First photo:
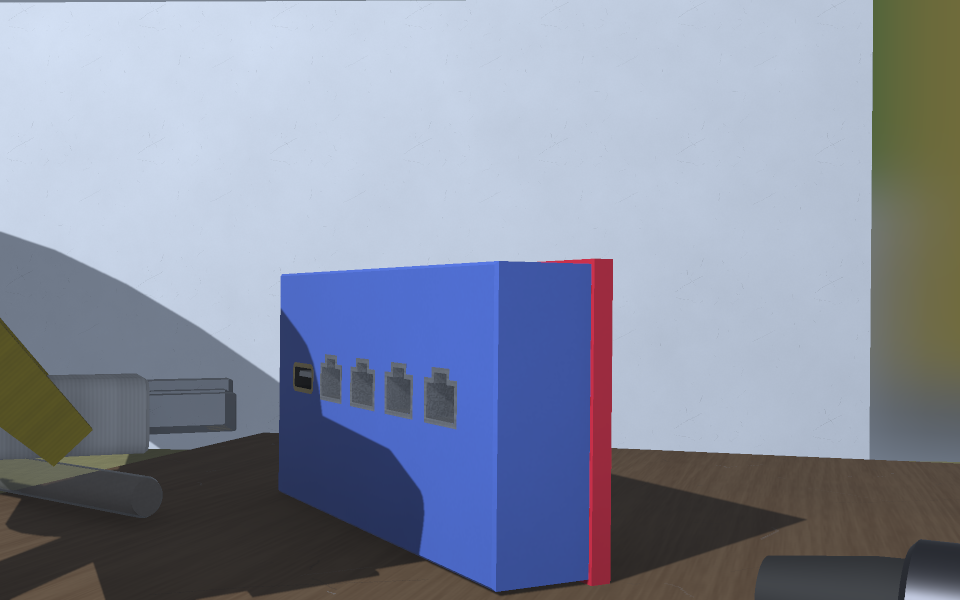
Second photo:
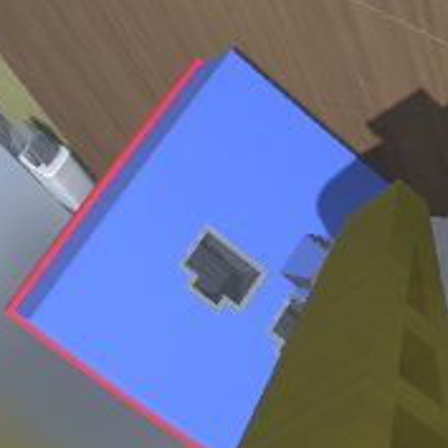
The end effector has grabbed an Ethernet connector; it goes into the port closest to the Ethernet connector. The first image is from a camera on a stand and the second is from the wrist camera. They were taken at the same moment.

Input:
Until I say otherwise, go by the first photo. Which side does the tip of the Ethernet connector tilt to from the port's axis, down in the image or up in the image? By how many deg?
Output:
0°

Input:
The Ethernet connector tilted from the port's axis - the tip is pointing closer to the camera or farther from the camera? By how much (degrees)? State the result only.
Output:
closer, 6°

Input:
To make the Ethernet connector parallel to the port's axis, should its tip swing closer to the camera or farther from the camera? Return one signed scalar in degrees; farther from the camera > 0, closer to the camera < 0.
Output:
+6

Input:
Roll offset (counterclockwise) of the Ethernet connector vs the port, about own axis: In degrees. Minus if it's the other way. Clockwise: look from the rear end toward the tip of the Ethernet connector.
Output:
0
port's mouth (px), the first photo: (440, 402)
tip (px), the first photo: (230, 409)
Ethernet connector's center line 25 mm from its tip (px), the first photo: (82, 413)
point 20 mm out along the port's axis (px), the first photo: (345, 405)
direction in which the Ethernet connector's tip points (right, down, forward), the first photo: [0.92, 0.00, 0.39]
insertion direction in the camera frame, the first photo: [0.88, 0.01, 0.48]
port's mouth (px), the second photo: (223, 268)
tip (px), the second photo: (321, 277)
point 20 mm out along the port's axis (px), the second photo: (264, 272)
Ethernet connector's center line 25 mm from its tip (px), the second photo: (425, 294)
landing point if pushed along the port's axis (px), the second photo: (221, 269)
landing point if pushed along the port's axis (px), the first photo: (440, 401)
